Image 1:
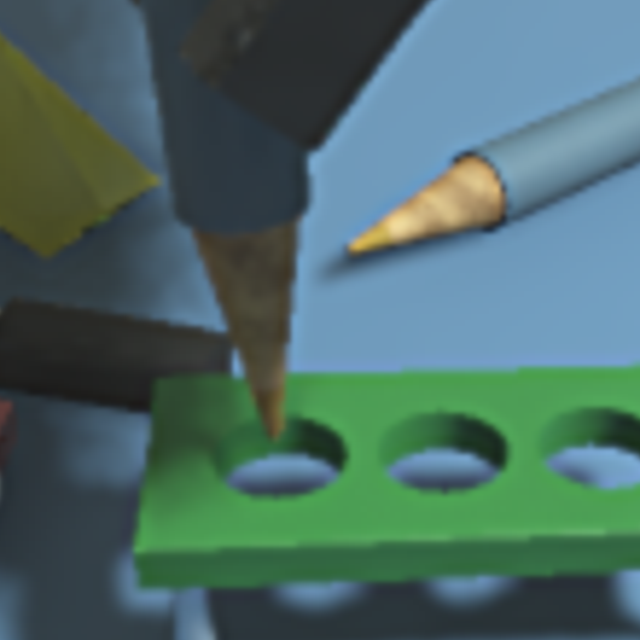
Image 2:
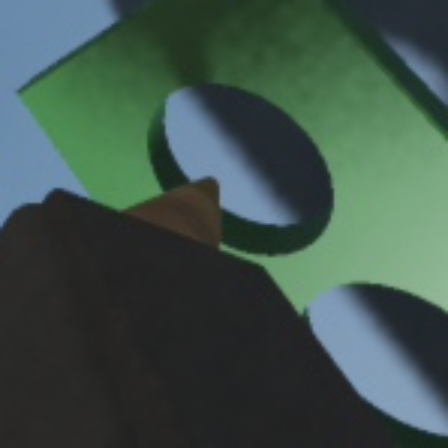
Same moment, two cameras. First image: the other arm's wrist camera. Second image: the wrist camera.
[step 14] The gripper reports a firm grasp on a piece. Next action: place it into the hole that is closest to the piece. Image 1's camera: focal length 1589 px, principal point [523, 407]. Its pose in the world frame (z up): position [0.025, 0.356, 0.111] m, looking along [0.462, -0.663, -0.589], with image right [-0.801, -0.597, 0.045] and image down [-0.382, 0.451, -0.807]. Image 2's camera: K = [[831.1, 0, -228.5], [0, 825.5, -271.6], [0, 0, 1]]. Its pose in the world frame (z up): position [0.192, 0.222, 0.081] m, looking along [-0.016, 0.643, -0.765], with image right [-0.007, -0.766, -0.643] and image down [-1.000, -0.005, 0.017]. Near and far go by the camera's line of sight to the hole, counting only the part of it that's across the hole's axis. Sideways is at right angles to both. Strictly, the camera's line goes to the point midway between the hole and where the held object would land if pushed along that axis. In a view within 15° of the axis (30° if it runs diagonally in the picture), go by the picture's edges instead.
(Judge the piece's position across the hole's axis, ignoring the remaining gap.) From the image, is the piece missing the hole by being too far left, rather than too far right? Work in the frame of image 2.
Yes
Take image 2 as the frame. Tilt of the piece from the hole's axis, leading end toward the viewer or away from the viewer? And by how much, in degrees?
5° away
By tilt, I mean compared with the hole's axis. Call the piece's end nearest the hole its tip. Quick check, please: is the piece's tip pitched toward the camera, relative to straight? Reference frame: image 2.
No
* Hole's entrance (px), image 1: [280, 456]
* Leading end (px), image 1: [273, 435]
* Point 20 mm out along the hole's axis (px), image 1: [273, 327]
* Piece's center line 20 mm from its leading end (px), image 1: [255, 297]
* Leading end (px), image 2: [211, 184]
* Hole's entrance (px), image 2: [234, 168]
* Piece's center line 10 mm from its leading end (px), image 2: [187, 221]
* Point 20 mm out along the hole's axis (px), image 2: [185, 264]
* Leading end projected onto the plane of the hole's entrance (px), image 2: [220, 167]
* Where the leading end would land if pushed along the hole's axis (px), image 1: [275, 461]
